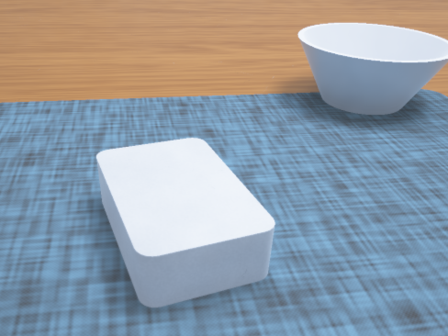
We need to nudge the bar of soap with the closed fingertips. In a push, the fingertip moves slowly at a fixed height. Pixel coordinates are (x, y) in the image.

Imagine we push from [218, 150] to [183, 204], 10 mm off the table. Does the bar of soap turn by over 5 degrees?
Yes.
